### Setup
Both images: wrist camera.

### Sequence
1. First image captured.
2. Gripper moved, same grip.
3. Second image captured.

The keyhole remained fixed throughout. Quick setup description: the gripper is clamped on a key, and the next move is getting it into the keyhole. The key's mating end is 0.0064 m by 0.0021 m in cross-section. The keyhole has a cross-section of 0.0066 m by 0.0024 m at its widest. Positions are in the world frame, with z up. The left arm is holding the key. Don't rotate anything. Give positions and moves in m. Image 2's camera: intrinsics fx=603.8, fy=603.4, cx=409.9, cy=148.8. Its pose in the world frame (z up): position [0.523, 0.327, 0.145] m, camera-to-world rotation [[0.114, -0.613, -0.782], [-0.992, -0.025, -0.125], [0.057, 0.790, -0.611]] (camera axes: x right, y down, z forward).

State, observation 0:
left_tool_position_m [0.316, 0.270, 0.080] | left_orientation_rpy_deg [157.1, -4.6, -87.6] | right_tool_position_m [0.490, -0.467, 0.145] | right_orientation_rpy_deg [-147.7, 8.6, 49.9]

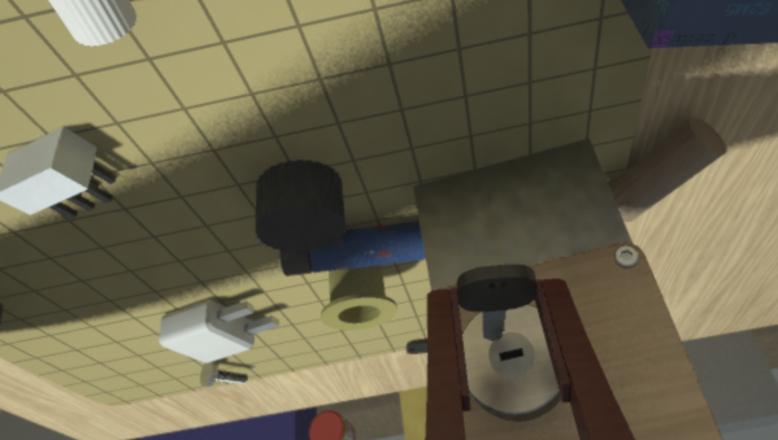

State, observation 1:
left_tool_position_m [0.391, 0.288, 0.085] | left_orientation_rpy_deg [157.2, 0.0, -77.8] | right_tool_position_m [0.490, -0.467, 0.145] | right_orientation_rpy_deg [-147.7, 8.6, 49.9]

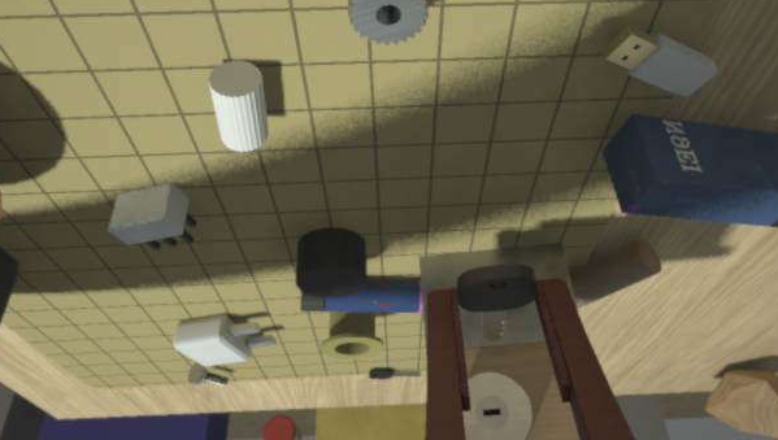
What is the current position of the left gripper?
[0.391, 0.288, 0.085]

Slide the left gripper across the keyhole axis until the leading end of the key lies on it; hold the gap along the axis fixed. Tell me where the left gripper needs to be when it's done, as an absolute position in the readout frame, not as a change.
[0.391, 0.288, 0.085]
